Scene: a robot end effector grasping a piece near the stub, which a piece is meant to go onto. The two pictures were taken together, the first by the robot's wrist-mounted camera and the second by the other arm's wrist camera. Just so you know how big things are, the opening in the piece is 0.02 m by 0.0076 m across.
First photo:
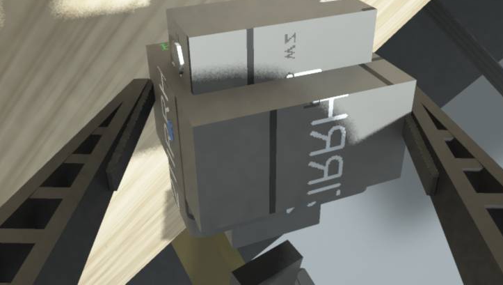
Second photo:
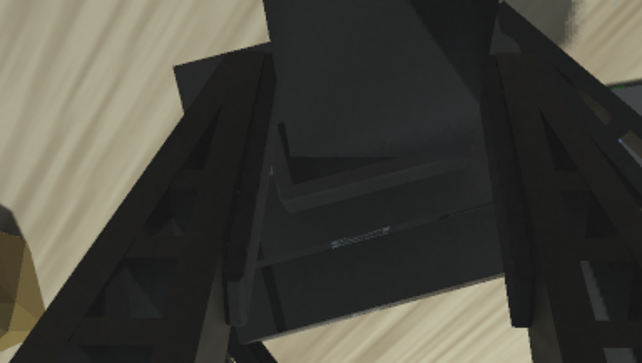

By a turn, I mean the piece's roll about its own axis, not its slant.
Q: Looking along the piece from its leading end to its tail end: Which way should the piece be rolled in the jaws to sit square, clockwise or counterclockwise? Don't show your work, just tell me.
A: counterclockwise
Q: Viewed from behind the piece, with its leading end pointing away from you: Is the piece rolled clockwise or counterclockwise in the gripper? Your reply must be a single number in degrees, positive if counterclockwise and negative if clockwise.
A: 24
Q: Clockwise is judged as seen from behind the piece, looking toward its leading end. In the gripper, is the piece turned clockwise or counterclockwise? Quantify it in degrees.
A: 24° counterclockwise
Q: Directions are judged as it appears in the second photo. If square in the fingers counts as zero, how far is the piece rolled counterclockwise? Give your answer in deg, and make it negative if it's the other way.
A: -24
